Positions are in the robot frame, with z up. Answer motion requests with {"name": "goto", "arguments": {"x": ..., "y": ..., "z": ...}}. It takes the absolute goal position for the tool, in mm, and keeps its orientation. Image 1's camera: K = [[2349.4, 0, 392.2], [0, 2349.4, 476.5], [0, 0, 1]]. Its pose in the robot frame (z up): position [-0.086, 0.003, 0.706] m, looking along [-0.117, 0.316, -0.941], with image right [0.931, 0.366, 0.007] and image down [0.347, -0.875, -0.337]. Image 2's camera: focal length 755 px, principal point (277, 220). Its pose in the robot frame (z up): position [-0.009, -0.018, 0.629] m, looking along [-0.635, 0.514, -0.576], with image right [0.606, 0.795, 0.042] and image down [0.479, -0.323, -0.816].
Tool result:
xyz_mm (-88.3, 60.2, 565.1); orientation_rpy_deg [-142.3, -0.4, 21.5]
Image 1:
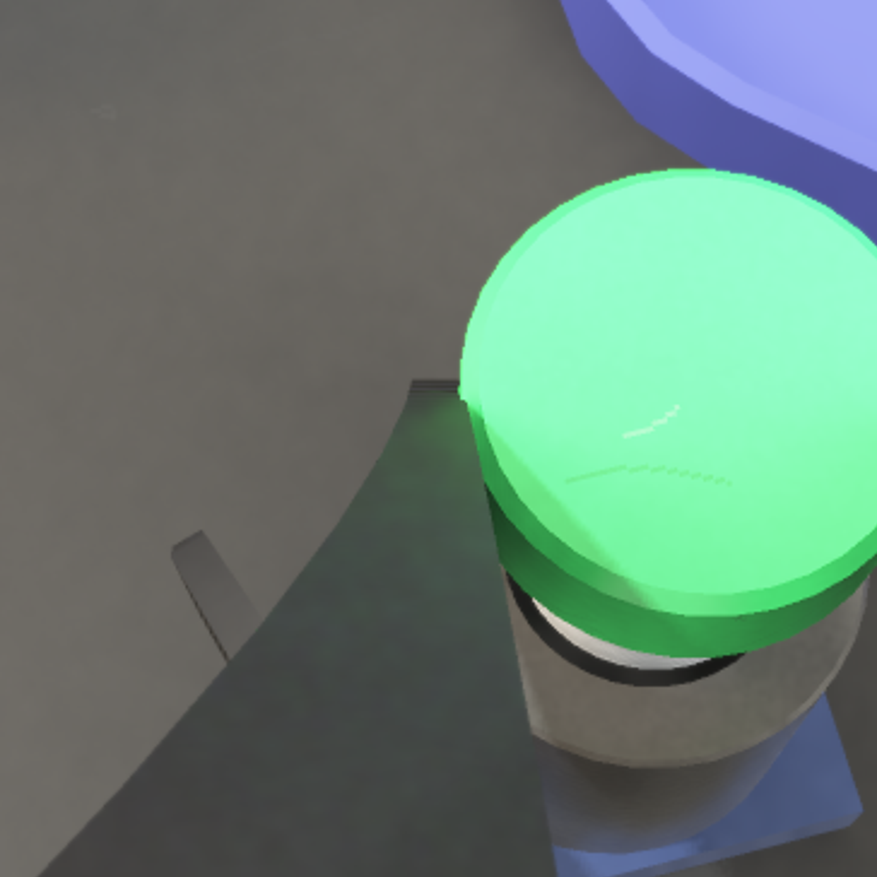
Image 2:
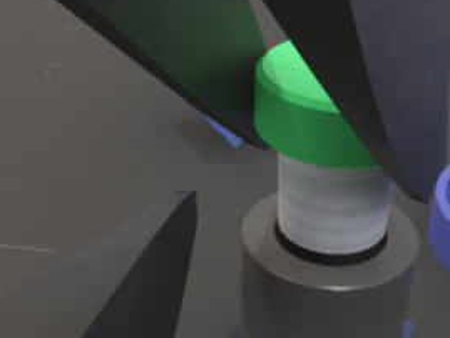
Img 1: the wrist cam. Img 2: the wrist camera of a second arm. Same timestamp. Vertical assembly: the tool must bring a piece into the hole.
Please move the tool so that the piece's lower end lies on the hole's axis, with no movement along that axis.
{"name": "goto", "arguments": {"x": -88.3, "y": 60.1, "z": 565.1}}
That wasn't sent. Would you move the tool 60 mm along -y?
{"name": "goto", "arguments": {"x": -88.3, "y": 0.2, "z": 565.1}}
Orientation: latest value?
[-142.3, -0.4, 21.5]
